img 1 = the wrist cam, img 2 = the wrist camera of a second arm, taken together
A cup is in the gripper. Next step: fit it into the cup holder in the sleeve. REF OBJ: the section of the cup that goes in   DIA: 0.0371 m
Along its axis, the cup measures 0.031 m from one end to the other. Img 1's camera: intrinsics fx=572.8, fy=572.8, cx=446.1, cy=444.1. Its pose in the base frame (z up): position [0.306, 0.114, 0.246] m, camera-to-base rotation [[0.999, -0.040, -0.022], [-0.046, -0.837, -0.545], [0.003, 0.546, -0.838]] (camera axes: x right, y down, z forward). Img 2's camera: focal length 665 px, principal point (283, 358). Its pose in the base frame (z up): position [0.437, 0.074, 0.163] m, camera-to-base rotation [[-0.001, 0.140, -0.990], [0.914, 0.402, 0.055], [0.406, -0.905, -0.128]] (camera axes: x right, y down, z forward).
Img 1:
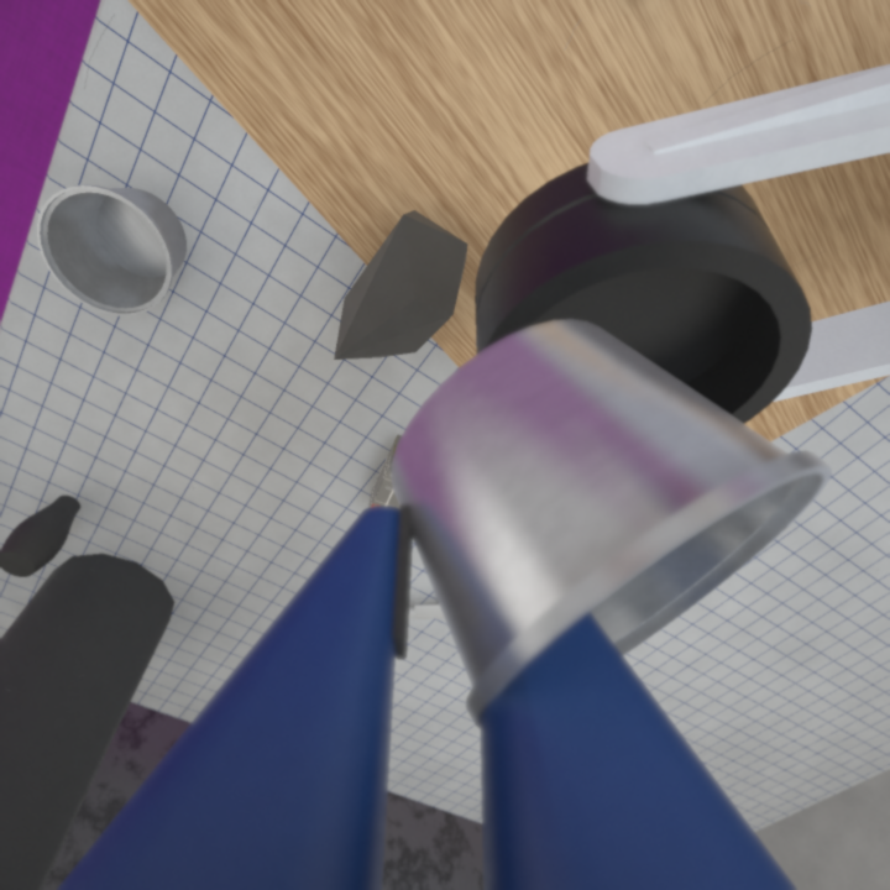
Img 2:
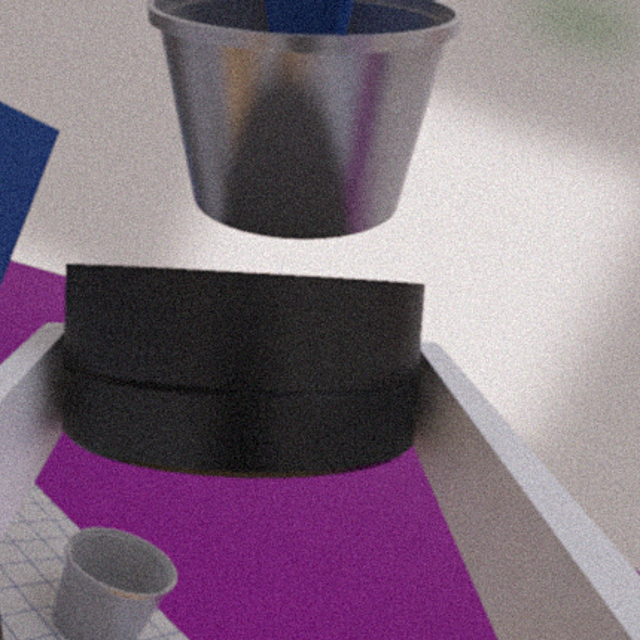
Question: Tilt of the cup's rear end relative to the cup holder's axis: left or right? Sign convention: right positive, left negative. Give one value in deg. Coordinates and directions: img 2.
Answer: -1
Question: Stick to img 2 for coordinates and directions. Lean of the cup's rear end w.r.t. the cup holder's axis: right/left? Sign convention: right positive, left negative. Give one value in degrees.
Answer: -1
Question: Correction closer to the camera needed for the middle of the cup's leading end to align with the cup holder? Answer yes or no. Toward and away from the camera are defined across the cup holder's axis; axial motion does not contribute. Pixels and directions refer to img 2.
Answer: yes
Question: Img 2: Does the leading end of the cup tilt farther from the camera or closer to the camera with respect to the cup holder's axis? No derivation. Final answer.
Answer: farther
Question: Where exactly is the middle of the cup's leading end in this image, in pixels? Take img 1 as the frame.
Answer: (507, 427)
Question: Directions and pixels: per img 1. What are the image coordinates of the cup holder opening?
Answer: (634, 378)
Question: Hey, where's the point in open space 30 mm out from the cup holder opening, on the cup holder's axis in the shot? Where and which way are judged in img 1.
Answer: (675, 541)
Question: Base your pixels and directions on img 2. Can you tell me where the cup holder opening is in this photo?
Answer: (248, 274)
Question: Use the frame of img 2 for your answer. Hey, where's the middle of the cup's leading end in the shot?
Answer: (296, 194)
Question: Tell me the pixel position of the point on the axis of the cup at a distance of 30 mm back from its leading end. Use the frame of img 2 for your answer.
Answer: (304, 9)
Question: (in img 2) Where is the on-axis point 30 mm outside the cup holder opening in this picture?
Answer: (258, 67)
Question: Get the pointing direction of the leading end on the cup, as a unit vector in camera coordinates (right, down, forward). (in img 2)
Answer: [-0.03, 0.80, 0.59]
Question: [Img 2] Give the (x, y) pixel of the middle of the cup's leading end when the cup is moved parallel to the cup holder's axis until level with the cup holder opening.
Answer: (291, 278)
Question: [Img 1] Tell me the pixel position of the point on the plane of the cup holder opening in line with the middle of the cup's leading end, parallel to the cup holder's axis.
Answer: (502, 352)
